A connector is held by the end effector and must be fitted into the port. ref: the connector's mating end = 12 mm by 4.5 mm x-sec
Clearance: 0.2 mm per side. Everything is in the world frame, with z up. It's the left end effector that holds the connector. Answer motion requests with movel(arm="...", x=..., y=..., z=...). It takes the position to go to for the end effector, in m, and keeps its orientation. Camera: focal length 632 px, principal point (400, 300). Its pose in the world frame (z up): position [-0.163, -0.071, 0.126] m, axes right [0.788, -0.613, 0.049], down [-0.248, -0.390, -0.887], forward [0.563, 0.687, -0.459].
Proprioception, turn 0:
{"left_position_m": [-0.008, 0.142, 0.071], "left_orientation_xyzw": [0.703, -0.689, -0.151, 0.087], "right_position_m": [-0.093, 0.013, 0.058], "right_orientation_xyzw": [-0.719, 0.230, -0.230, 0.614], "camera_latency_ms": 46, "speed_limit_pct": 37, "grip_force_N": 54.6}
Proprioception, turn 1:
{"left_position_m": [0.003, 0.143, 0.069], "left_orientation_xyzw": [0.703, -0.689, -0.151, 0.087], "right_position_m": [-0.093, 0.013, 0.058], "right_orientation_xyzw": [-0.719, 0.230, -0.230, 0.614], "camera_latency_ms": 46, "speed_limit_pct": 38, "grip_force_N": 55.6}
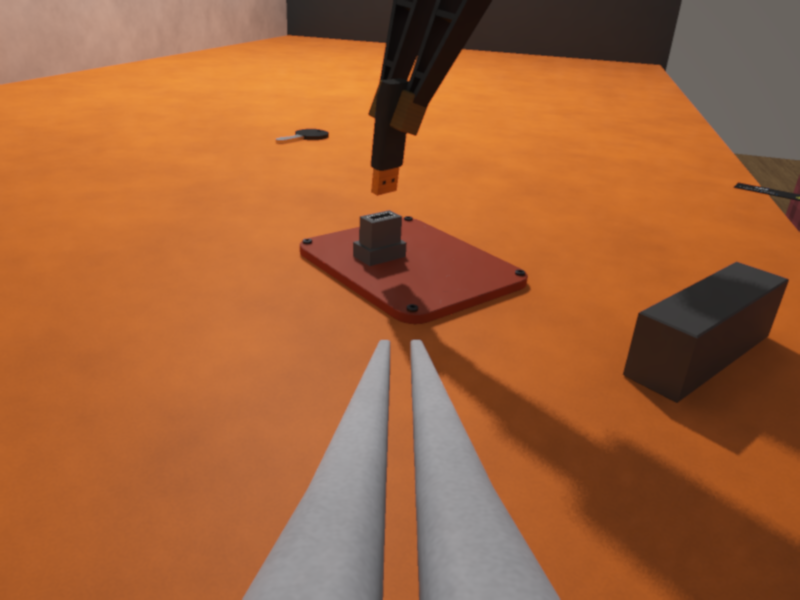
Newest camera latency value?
46 ms

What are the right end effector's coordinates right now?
[-0.093, 0.013, 0.058]
